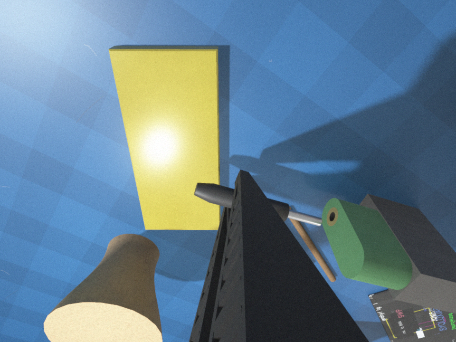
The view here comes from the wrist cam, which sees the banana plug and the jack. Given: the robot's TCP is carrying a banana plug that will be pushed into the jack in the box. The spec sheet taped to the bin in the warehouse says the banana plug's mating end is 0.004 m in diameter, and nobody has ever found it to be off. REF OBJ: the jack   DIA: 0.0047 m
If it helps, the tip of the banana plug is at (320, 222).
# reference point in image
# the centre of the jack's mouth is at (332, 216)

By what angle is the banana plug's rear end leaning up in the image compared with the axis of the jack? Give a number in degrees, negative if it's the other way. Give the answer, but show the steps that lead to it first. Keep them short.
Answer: Tip at (320, 222)
50 mm back along its center line: (217, 194)
If it were straight, that would be at (217, 194)
The difference has a component of 0.4 px down in the image
At about 2.33 px/mm, that's 0.4 / 2.33 = 0.2 mm
Its rear end leans asin(0.2 / 50) = 0° that way
So: 0

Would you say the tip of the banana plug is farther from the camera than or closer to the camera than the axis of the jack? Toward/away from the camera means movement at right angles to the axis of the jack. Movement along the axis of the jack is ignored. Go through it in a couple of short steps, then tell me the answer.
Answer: Tip at (320, 222), jack at (332, 216)
Gap along the axis ≈ 8.2 mm
Pushed straight in, it lands at (336, 226)
Its miss has a component of 6.3 px closer to the camera
Scale that way ≈ 1.19 px/mm
Offset = 6.3 / 1.19 = 5.3 mm
So: Closer

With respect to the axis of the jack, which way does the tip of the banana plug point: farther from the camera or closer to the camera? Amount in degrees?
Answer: 0°

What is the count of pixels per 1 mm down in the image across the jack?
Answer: 2.1

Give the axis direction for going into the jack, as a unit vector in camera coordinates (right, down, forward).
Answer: [0.95, 0.27, 0.18]

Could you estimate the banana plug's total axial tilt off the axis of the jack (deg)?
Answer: 0
